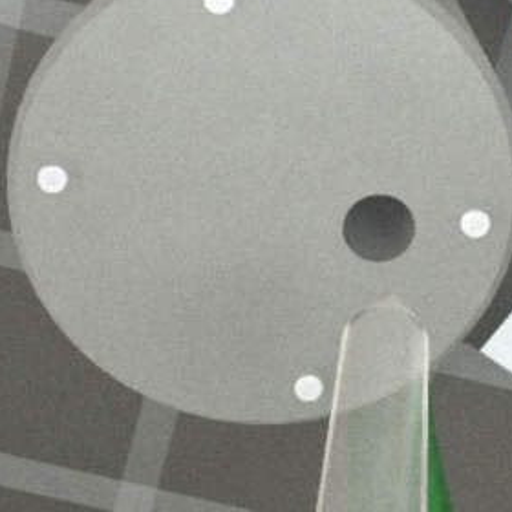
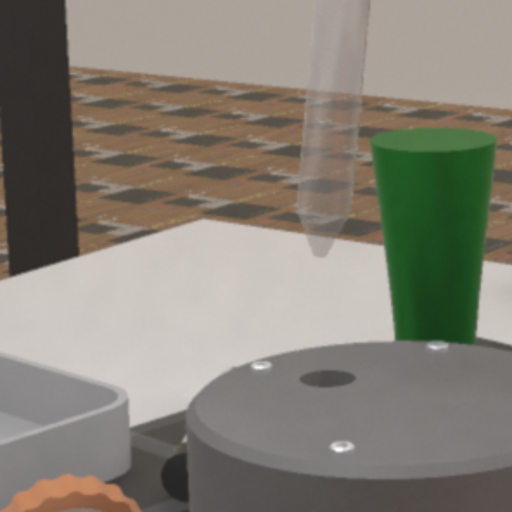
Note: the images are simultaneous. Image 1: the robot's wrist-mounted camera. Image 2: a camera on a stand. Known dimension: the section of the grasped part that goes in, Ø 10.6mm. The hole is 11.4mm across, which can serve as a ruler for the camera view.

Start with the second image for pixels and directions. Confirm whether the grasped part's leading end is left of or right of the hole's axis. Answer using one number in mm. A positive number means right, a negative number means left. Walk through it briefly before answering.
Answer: Leading end at (319, 255), hole at (327, 378)
Gap along the axis ≈ 25.9 mm
Pushed straight in, it lands at (322, 381)
Its miss has a component of 5.1 px left
Scale that way ≈ 5.01 px/mm
Offset = 5.1 / 5.01 = 1.0 mm
Answer: -1.0
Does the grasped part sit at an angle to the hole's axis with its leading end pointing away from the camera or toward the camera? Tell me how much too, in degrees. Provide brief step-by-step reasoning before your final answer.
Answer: If it were straight, the grasped part would be seen about 76° from end-on
It's seen about 75° from end-on
Its tail end leans 76 - 75 = 1° toward the camera, so its leading end points away from the camera
Answer: away, 1°
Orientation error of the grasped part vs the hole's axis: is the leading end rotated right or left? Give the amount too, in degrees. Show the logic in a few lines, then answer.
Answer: Leading end at (319, 255)
30 mm back along its center line: (333, 105)
If it were straight, that would be at (315, 104)
The difference has a component of 17.3 px right
At about 5.2 px/mm, that's 17.3 / 5.2 = 3.3 mm
Its tail end leans asin(3.3 / 30) = 6° that way, so its leading end points left
Answer: left, 6°
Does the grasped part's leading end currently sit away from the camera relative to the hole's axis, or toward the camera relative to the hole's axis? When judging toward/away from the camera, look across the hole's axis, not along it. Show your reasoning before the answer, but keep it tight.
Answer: The second image: leading end at (319, 255), hole at (327, 378)
The first image: leading end at (388, 301), hole at (379, 228)
Let g be the gap along the axis, d the offset away from the second image's camera, and s the offset to the right in the second image
s ≈ -1.0 mm
In the second image it looks 24.1 mm out along the axis: 0.95 g + 0.3 d = 24.1
In the first image it looks 9.4 mm out along the axis: 0.44 g + 0.83 d + 0.36 s = 9.4
Solving: g = 26.0 mm, d = -2.0 mm
Answer: toward
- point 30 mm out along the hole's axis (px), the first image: (391, 333)
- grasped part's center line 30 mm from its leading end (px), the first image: (375, 461)
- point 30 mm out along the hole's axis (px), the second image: (324, 232)
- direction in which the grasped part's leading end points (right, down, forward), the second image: [-0.09, 0.96, 0.26]
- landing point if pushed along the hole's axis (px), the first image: (378, 215)
